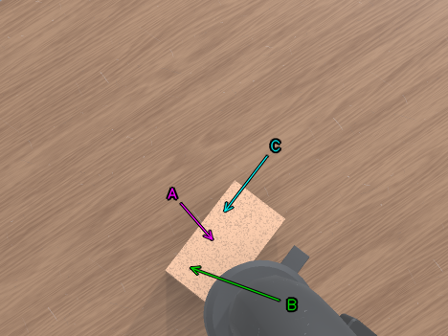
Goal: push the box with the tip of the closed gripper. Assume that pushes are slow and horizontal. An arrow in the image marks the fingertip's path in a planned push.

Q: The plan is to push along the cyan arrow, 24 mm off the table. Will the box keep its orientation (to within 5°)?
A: No.
